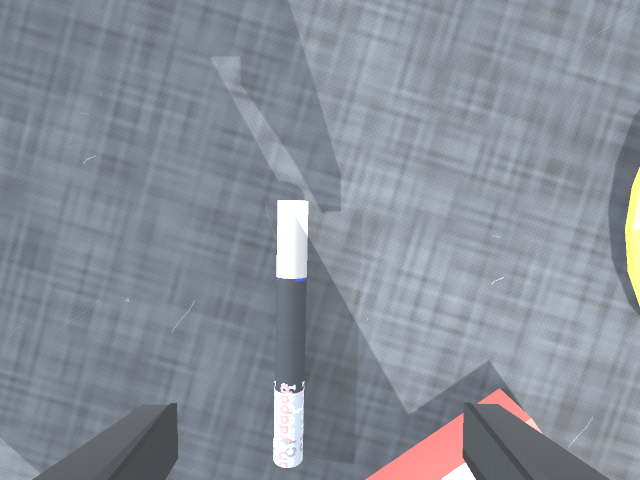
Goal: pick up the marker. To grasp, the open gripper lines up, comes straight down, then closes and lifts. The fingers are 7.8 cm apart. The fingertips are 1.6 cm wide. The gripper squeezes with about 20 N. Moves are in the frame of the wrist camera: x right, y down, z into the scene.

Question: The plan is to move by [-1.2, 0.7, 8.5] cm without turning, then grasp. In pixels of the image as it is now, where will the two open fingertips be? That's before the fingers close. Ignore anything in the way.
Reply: [220, 357] and [374, 357]

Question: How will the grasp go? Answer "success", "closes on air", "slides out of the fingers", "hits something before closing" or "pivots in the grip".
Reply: closes on air

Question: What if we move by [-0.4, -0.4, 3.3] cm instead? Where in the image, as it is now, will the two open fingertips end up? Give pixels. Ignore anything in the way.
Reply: [202, 371] and [417, 371]

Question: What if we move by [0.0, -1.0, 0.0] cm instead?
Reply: [178, 394] and [462, 393]

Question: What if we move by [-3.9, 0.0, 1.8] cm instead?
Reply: [81, 400] and [321, 400]

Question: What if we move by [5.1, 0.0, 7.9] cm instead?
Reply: [345, 346] and [505, 346]

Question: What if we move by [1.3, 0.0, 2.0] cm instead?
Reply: [242, 398] and [479, 397]

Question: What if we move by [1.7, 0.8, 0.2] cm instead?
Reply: [242, 454] and [521, 454]

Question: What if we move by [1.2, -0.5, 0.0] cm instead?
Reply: [223, 411] and [507, 410]
